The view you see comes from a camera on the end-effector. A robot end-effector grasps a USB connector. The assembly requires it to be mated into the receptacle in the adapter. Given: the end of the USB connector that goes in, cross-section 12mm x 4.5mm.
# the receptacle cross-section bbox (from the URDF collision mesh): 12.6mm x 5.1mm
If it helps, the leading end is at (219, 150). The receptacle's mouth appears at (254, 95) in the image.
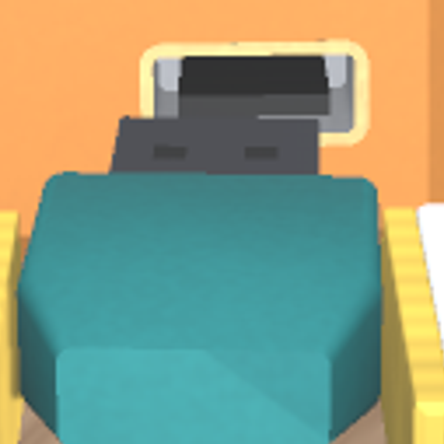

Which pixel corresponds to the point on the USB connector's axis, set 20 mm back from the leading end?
(204, 297)

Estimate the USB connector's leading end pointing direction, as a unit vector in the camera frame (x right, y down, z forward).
[0.02, -0.37, 0.93]

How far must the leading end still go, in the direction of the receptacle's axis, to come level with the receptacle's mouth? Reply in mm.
Hard to tell from nearly end-on: roughly 4 to 21 mm. A side view would settle it.

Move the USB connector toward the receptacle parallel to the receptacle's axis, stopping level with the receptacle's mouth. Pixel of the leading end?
(219, 124)

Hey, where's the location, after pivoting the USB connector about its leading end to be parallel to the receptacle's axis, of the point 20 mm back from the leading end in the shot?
(220, 250)

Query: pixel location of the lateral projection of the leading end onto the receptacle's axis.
(256, 120)

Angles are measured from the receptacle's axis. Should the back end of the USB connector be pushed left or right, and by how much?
Right, 2°

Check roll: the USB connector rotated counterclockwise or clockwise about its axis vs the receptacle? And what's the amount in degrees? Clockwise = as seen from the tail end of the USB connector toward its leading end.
1 deg clockwise

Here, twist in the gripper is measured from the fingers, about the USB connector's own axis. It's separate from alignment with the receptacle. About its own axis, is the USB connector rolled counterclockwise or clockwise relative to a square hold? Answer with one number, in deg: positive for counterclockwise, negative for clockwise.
0

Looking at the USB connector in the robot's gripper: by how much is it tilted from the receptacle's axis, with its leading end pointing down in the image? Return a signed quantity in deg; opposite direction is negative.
-8

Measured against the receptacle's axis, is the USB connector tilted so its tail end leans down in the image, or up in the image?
down

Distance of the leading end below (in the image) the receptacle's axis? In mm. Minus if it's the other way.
1.9

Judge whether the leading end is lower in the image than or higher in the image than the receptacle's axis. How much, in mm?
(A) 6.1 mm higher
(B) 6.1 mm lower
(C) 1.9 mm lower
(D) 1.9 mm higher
C

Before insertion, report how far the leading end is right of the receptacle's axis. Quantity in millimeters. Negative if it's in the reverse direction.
-2.2

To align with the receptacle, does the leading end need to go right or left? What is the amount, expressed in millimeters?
2.2 mm right

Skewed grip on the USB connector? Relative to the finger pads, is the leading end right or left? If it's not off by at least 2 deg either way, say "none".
right
